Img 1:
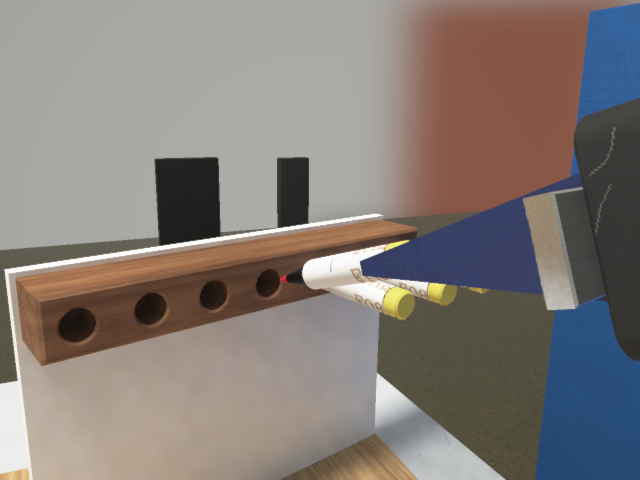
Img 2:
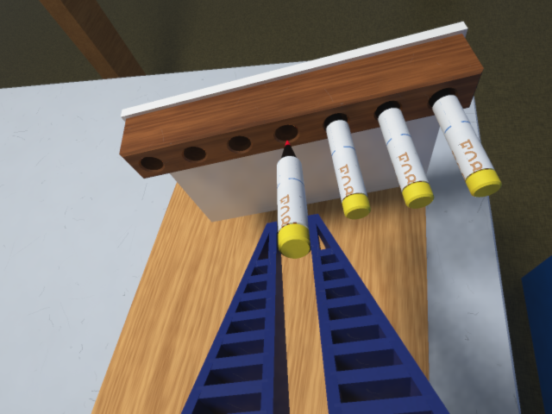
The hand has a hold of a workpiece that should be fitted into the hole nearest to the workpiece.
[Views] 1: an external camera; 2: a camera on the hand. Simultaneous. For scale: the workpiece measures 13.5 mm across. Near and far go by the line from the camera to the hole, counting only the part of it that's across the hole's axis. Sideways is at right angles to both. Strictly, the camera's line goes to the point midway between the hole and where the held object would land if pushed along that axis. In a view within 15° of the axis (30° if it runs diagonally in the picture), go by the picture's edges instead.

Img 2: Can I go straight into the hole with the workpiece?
No. Tilt the workpiece's tail end 19.4 deg away from the camera, pivoting on its leading end. Shift the workpiece 4.4 mm away from the camera. Then guide it straight in.

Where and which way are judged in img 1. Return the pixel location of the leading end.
(281, 279)

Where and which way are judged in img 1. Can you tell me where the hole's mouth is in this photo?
(269, 283)

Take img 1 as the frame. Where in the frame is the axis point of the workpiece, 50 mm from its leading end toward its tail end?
(347, 268)

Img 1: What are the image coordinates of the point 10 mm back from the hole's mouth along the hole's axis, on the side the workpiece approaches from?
(281, 288)

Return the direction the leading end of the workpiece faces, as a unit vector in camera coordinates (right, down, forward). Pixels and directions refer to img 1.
[-0.60, 0.15, 0.78]

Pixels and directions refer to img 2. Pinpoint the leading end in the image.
(287, 141)

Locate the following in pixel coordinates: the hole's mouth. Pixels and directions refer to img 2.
(286, 134)

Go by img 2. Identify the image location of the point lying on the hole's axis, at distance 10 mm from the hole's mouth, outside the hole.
(288, 146)

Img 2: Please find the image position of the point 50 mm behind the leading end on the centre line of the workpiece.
(291, 192)

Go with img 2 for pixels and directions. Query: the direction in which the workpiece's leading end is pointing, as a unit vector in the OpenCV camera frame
[0.00, -0.65, 0.76]

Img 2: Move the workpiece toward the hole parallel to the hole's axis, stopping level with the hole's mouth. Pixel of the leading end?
(285, 129)

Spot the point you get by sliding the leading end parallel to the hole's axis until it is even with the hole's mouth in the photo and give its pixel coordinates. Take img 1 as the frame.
(270, 275)
